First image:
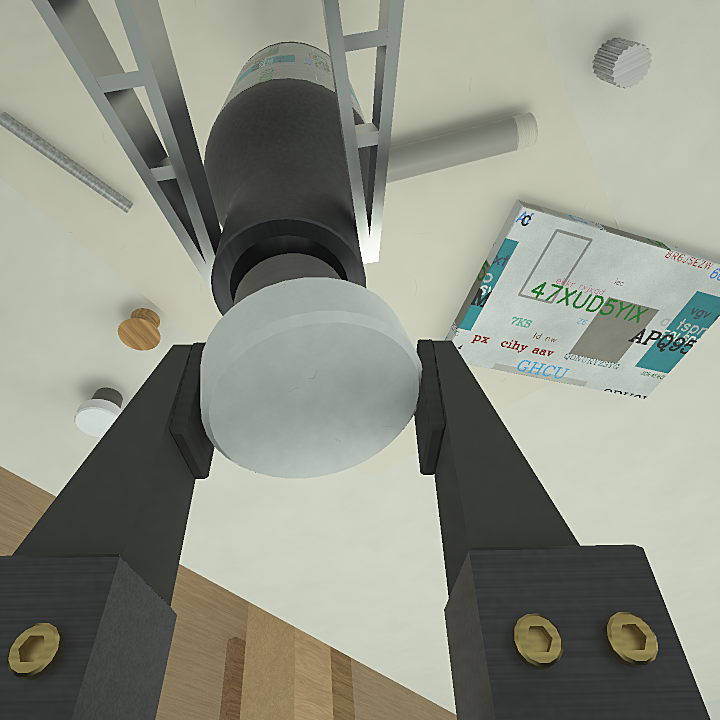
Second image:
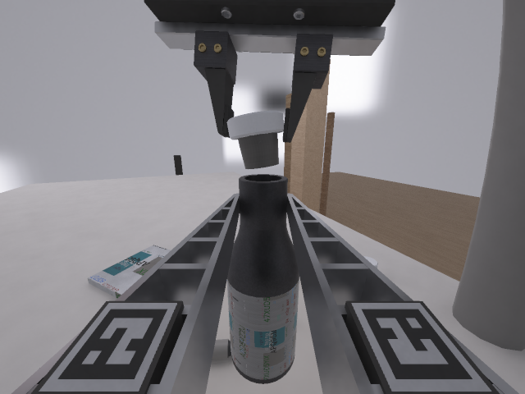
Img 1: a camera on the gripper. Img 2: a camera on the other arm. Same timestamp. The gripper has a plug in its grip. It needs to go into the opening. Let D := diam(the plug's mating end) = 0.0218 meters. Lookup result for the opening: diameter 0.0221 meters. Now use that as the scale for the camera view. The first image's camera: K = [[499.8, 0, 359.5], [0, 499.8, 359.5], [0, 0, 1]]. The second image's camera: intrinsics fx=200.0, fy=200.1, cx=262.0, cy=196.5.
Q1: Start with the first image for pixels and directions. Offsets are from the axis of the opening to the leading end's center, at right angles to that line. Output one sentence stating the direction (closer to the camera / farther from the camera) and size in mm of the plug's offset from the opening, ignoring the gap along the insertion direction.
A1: The plug is 1.5 mm closer to the camera.
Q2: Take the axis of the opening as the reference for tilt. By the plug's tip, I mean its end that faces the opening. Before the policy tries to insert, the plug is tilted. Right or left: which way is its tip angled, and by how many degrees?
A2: Left, 9 degrees
